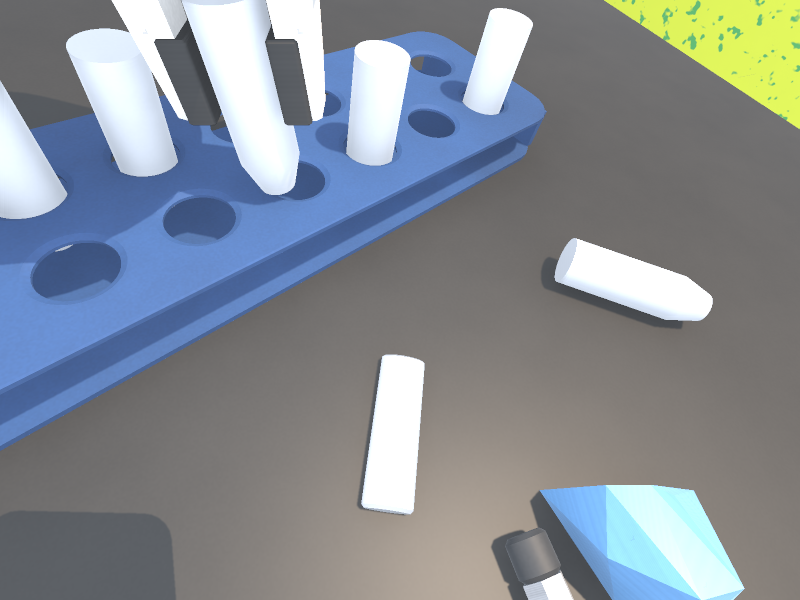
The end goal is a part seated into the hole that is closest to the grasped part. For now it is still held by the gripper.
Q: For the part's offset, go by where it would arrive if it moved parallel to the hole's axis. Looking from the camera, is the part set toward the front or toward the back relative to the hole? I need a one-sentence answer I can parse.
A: It is set toward the front.

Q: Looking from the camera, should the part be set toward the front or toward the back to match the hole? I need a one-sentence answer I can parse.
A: It should be set toward the back.

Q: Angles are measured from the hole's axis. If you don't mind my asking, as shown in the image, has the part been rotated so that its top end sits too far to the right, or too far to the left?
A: Its top end sits 10° too far to the left.

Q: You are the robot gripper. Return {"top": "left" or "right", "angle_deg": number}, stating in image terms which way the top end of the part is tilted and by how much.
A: {"top": "left", "angle_deg": 10}

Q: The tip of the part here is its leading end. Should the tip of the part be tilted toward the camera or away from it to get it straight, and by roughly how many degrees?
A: Away from the camera, 2°

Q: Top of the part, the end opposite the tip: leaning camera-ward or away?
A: Away

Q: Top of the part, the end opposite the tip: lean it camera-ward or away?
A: Camera-ward

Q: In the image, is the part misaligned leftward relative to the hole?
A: Yes

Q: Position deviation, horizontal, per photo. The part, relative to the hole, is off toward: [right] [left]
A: Left
